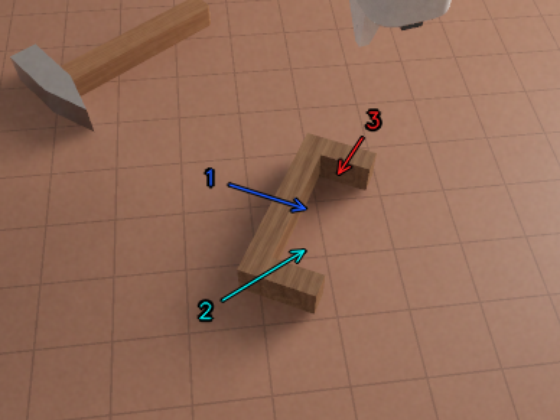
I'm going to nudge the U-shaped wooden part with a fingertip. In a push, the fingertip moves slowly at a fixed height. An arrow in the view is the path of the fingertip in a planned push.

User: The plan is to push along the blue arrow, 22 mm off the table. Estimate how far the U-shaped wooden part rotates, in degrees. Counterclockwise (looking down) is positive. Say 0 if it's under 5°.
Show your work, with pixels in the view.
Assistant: The push goes from (229, 184) to (304, 208).
In the view, it goes mostly right.
The center of mass is at (299, 214). Projected to the push's height, it's at (299, 207).
The push's line passes through the center of mass.
Pushing right, through the center of mass, slides it with almost no turn.
Answer: 0
